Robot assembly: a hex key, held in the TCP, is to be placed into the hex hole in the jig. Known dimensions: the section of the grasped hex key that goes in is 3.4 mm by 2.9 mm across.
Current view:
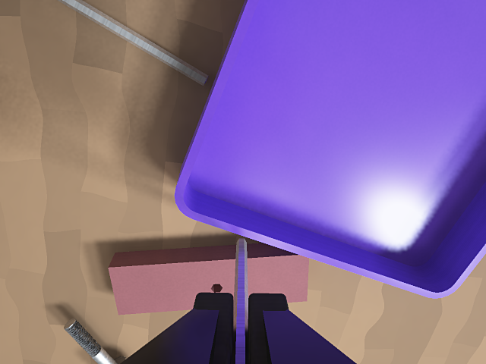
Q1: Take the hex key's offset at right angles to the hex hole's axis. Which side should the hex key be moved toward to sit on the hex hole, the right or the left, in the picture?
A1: left

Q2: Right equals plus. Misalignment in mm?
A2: 9.4 mm

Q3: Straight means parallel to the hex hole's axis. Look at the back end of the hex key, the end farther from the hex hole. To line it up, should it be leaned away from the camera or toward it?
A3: Away

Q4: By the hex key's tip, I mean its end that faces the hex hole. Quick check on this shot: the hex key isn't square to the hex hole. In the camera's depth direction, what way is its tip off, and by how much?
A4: Away from the camera, 10°

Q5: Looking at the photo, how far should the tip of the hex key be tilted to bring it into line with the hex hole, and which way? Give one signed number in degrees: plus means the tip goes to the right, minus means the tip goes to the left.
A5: -4°

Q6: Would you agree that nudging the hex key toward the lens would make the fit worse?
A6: Yes

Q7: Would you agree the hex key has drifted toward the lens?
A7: Yes

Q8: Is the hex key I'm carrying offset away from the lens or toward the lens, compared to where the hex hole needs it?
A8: It's offset toward the lens.
